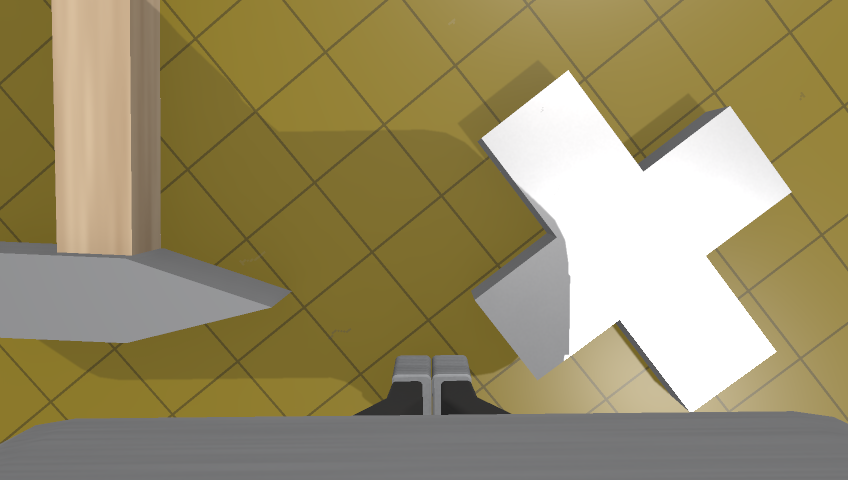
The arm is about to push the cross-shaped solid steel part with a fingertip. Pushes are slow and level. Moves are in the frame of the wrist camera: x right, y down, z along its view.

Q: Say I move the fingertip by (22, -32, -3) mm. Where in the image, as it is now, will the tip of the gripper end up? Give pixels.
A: (514, 277)

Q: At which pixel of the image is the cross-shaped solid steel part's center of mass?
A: (623, 243)

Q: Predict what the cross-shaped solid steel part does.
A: It slides, and turns clockwise by about 20° (seen from above).

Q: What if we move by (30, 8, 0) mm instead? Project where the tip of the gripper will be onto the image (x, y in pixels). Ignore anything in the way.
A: (544, 427)

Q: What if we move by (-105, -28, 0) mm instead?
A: (45, 293)
